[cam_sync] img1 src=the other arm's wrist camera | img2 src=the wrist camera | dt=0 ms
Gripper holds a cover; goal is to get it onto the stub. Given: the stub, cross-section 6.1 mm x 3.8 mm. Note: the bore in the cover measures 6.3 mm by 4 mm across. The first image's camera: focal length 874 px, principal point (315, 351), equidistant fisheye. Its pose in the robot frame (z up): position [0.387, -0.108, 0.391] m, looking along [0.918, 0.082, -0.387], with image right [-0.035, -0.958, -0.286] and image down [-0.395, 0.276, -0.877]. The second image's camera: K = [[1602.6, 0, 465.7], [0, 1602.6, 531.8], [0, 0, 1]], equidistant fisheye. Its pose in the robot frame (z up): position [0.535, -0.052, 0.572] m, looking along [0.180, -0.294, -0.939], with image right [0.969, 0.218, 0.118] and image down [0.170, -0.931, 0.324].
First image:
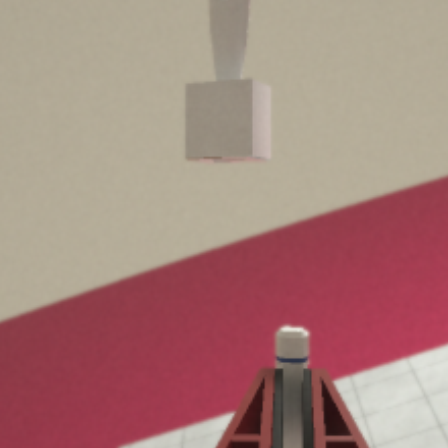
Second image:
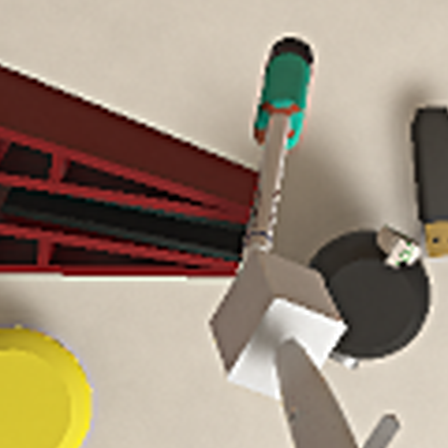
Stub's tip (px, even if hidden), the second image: (253, 265)
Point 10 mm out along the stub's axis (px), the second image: (248, 296)
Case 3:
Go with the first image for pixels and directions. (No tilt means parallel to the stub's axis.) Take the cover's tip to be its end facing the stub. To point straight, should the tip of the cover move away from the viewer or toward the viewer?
away
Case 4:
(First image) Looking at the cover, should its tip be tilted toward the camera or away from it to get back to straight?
away
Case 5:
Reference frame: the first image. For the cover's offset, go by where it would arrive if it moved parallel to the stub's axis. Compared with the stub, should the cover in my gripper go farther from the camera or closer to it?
It should go closer to the camera.
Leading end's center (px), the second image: (264, 298)
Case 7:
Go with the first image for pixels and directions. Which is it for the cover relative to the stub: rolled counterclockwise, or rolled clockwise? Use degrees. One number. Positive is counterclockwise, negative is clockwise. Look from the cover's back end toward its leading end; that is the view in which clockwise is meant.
-14
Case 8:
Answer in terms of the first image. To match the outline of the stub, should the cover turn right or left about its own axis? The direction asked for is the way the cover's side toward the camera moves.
Right
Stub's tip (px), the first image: (292, 329)
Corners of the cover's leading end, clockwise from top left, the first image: (183, 159), (251, 156), (272, 161), (207, 163)
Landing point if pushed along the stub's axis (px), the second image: (279, 199)
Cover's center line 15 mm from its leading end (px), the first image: (228, 77)
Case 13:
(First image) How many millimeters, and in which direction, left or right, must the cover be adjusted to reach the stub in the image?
11.6 mm, right
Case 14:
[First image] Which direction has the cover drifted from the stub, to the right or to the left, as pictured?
It has drifted to the left.
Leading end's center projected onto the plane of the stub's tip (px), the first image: (230, 325)
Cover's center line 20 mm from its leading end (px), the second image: (297, 380)
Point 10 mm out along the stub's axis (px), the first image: (292, 278)
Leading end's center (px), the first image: (228, 160)
